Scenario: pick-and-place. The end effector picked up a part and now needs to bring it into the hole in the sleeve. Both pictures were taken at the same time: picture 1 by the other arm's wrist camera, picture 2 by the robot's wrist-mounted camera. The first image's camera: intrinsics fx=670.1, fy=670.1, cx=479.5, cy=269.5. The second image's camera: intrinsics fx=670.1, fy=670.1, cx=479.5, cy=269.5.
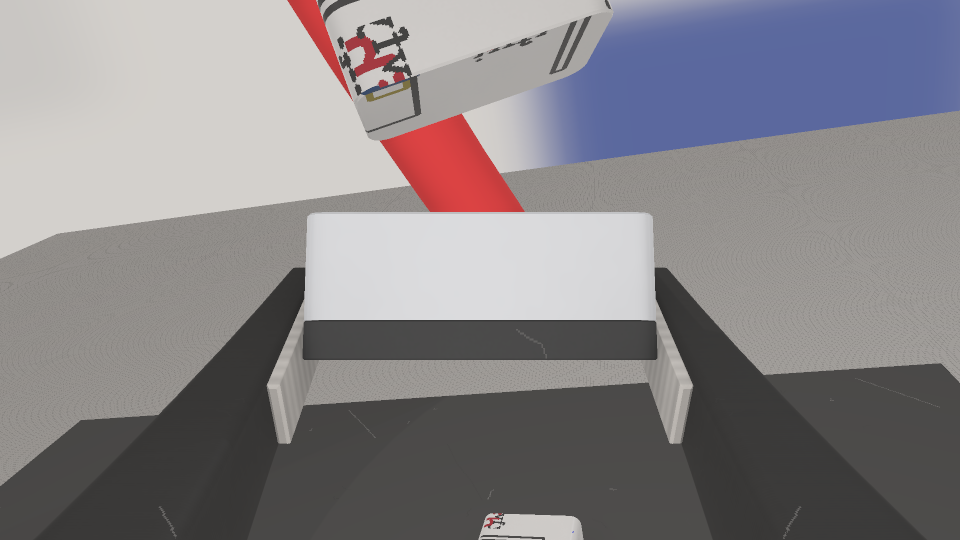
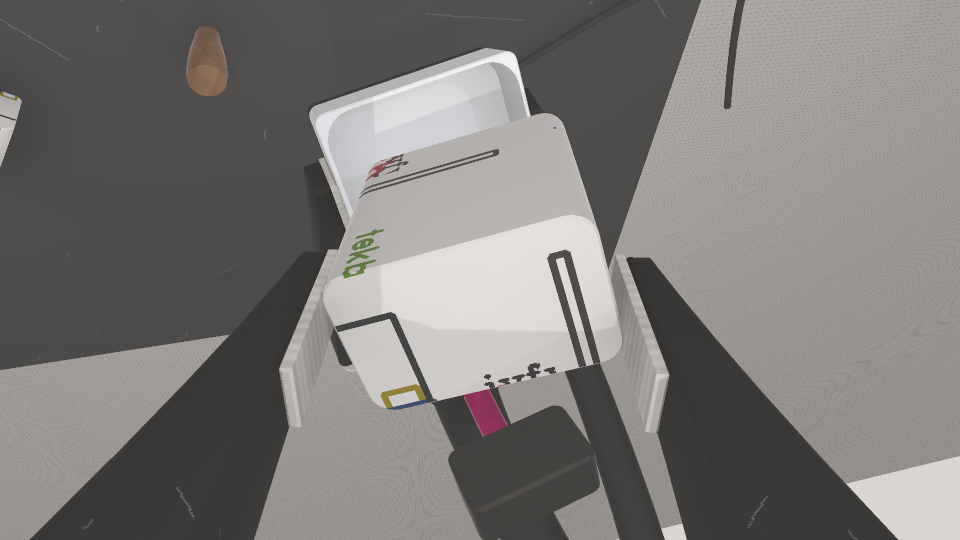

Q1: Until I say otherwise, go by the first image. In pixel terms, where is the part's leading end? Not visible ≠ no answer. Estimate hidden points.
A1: (482, 82)
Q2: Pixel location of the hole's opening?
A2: (479, 234)
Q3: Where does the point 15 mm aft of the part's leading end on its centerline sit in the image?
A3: (458, 17)
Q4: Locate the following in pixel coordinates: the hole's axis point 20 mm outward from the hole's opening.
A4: (479, 143)
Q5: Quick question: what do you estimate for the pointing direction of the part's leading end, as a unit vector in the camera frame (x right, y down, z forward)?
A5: [0.35, 0.94, -0.05]
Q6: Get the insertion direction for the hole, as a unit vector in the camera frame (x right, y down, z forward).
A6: [0.00, 0.99, -0.13]
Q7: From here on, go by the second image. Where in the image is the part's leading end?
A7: (477, 195)
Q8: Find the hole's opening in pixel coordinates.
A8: (438, 153)
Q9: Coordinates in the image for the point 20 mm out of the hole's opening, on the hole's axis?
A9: (457, 166)
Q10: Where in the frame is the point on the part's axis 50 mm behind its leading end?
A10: (476, 295)
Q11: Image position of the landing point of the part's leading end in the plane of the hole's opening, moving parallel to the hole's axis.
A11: (446, 170)
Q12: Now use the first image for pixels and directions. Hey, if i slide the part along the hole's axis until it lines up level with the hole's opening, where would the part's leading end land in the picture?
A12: (483, 228)
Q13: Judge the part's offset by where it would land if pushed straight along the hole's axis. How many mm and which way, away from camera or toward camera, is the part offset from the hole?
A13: 6.1 mm toward the camera.
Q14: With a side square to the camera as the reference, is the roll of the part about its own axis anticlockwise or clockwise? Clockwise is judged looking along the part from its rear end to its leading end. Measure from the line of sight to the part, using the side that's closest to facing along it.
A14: Anticlockwise
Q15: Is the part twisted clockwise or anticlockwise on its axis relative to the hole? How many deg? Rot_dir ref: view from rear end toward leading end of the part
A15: Anticlockwise, 2 degrees
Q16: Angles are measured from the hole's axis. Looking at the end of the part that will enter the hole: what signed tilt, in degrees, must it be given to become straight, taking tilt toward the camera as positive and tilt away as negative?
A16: 4°
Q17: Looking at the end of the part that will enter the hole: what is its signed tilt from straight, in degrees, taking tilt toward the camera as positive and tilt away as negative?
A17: -4°
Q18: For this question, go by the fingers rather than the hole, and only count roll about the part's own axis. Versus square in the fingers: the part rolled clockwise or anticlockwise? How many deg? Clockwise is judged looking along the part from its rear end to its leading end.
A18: Anticlockwise, 18 degrees
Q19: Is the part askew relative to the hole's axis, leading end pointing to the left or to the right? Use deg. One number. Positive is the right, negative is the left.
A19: 20
